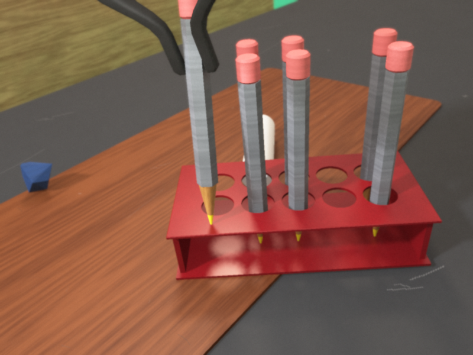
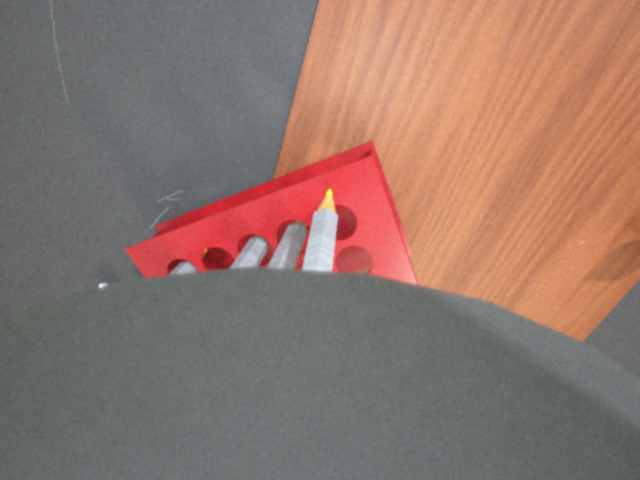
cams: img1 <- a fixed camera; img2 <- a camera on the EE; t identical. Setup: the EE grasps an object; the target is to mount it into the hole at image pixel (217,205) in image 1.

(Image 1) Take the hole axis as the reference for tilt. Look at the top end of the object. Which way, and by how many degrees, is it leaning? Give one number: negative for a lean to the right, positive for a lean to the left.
-3°

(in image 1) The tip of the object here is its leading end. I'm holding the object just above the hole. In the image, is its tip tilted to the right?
No

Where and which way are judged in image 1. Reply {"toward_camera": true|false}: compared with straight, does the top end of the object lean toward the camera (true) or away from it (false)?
{"toward_camera": false}

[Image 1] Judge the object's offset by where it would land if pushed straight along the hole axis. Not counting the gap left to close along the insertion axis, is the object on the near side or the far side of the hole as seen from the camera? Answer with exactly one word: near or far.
near

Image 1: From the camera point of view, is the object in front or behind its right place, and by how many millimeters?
In front, 15 mm
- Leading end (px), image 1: (211, 223)
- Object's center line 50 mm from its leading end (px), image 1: (203, 131)
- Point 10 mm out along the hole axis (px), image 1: (215, 190)
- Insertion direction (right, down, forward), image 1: [0.08, 0.83, 0.56]
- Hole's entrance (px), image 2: (337, 223)
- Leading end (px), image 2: (329, 190)
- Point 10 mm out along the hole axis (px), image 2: (335, 232)
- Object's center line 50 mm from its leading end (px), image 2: (318, 262)
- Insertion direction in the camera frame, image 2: [0.13, -0.44, 0.89]
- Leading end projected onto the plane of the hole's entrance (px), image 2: (329, 190)
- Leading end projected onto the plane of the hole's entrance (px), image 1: (211, 224)

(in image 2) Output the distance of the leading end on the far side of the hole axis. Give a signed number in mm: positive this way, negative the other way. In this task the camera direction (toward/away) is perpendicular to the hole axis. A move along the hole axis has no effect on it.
-14

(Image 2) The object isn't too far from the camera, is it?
No, it isn't.
